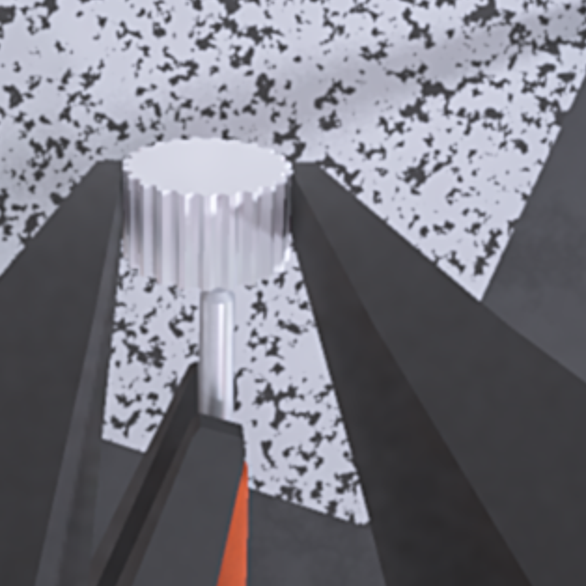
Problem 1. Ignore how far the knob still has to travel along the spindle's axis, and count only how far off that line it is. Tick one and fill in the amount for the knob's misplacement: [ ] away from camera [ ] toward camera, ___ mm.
Toward camera, 2.5 mm
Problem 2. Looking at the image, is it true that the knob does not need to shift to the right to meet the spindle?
No
